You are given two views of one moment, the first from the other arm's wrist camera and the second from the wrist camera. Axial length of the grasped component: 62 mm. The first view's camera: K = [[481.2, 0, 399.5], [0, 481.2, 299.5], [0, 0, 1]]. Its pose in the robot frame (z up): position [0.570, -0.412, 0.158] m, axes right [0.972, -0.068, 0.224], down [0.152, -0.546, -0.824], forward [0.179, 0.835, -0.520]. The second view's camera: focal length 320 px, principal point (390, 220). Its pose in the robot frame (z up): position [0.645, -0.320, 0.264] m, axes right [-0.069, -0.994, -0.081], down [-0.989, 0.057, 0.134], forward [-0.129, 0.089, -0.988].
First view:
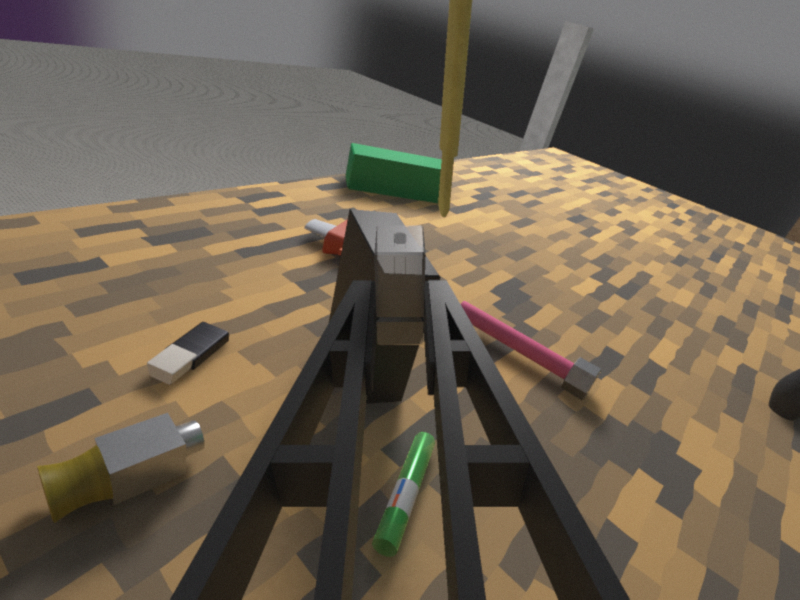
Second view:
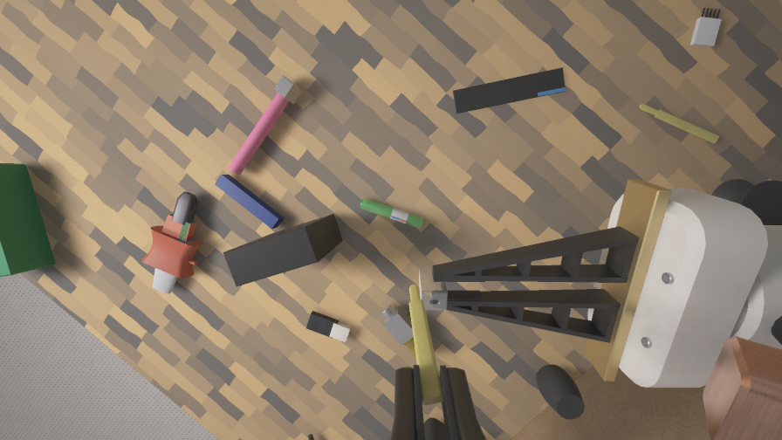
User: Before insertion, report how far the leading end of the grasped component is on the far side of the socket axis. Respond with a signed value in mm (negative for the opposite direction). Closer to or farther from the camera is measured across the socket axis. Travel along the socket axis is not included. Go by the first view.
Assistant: 11

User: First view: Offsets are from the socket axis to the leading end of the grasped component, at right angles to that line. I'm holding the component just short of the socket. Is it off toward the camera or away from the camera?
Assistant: It's off away from the camera.

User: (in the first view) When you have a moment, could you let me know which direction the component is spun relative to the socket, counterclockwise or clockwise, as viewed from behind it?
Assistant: Counterclockwise

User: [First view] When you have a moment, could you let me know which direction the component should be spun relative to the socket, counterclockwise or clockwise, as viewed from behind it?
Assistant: Clockwise

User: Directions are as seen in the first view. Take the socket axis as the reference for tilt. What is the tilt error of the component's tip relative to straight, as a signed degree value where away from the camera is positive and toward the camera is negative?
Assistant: +3°

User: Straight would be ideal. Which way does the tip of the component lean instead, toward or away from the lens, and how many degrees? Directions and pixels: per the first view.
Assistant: Away from the lens, 3°

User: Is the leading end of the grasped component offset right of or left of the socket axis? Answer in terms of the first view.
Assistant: right

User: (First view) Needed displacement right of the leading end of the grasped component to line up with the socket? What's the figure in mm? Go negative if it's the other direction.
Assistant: -9

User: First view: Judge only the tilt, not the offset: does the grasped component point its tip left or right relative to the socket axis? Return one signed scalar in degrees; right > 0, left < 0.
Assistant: -1

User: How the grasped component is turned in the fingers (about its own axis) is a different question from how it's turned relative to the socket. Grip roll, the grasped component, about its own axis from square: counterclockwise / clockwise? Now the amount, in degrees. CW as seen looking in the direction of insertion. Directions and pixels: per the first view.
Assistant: 13° counterclockwise
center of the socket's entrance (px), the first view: (399, 238)
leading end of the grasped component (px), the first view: (443, 215)
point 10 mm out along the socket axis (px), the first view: (399, 190)
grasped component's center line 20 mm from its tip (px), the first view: (450, 121)
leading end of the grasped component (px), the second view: (413, 285)
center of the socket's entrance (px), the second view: (434, 302)
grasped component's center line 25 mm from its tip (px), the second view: (419, 319)
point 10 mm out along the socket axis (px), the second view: (436, 315)
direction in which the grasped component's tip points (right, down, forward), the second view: [-0.03, -0.34, 0.94]
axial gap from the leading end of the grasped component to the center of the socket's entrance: 0 mm
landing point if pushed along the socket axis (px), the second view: (413, 285)
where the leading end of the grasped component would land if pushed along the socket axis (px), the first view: (443, 216)

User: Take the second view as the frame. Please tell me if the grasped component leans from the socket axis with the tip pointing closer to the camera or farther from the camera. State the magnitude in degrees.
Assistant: 1° farther

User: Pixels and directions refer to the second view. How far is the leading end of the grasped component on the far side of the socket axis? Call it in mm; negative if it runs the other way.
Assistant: -11
